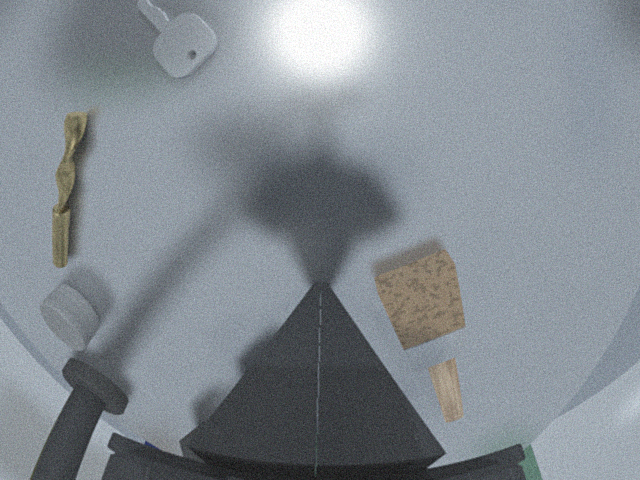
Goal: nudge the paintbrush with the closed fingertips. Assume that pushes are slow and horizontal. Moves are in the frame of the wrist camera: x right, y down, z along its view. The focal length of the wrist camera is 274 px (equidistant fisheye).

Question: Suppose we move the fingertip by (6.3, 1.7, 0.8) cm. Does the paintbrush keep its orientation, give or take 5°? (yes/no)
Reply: no
